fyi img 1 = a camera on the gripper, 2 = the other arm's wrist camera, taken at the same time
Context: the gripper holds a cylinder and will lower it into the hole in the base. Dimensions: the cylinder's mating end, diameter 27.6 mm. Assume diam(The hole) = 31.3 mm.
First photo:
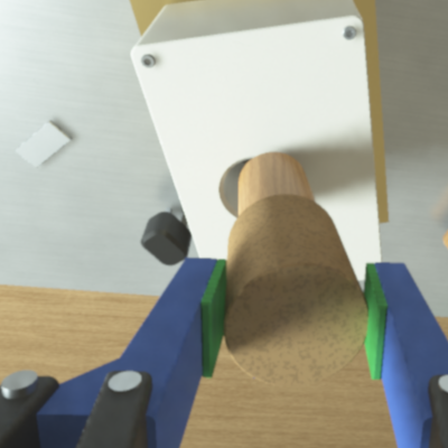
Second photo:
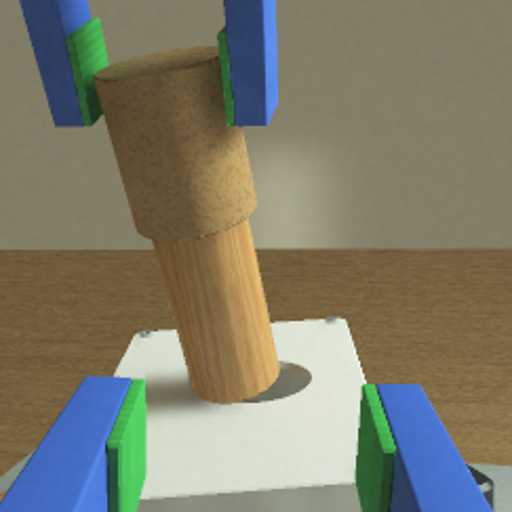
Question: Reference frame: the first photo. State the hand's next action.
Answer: Swing the cylinder's rear end 4 degrees left and 13 degrees to the far side, pivoting on its tip. Shift the cylinder 5 mm left and 6 mm to the far side. Then guide it straight in.
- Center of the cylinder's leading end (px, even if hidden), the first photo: [272, 183]
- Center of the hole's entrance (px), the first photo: [260, 191]
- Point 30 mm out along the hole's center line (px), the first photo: [258, 236]
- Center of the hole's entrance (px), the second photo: [257, 380]
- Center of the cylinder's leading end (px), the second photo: [236, 379]
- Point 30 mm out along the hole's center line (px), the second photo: [249, 290]
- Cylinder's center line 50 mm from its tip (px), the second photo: [201, 233]
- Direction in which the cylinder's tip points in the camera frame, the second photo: [0.16, 0.88, 0.44]
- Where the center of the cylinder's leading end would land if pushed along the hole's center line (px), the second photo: [237, 388]
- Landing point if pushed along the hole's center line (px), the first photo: [272, 179]

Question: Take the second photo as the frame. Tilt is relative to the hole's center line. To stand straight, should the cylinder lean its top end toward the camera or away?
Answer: away
